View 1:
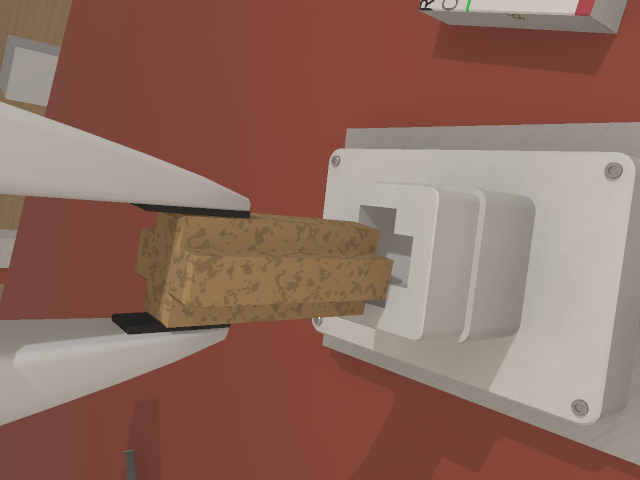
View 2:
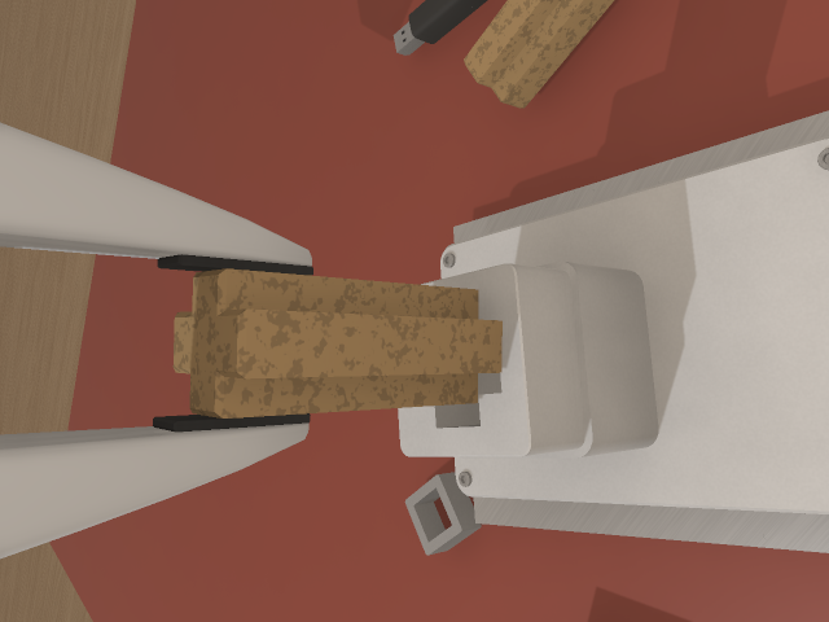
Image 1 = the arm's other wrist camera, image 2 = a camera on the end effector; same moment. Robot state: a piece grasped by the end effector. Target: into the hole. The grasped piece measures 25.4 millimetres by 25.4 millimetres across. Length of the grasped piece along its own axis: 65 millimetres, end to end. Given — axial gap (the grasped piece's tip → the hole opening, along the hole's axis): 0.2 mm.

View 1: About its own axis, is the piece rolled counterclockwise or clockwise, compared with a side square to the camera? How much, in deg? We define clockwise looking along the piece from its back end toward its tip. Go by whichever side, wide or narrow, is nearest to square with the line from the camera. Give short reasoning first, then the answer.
Across its tip, its midline runs from (353, 304) to (368, 229)
Square to the camera, that would run from (360, 306) to (361, 228)
So it's rolled about 15° clockwise
Final answer: Clockwise, 15°

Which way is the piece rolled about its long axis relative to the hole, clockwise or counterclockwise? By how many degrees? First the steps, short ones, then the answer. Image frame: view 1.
Across its tip, its midline runs from (353, 304) to (368, 229)
Matched to the hole, that would run from (356, 306) to (365, 228)
So it's rolled about 7° clockwise
Final answer: Clockwise, 7°

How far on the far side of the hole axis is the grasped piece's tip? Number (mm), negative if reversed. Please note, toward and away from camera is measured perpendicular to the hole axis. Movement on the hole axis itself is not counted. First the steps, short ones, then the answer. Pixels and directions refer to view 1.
View 1: tip at (360, 267), hole at (372, 255)
View 2: tip at (463, 345), hole at (453, 365)
Let g be the gap along the axis, d the offset away from view 1's camera, and s the offset downward in view 1
s ≈ 3.7 mm
In view 1 it looks 3.3 mm out along the axis: 0.68 g + 0.74 d - 0.01 s = 3.3
In view 2 it looks -2.4 mm out along the axis: 0.7 g - 0.7 d + 0.15 s = -2.4
Solving: g = 0.2 mm, d = 4.4 mm
Final answer: 4.4

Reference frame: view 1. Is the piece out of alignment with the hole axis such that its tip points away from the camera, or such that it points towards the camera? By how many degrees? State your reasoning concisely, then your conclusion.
If it were straight, the piece would be seen about 44° from end-on
It's seen about 44° from end-on
Its back end leans 44 - 44 = 0°
Final answer: 0°

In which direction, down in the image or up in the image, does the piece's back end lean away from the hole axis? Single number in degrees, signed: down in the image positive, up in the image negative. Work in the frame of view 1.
0

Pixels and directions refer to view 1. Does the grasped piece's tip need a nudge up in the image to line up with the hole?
Yes

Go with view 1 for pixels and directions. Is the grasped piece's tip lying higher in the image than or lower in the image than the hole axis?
Lower
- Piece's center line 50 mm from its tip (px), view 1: (216, 266)
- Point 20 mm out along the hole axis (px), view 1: (321, 253)
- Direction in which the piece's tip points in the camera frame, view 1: [0.74, 0.04, 0.67]
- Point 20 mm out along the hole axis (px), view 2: (388, 366)
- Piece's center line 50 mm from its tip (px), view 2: (277, 343)
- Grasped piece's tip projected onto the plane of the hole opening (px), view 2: (463, 345)
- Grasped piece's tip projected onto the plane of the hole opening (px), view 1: (361, 267)
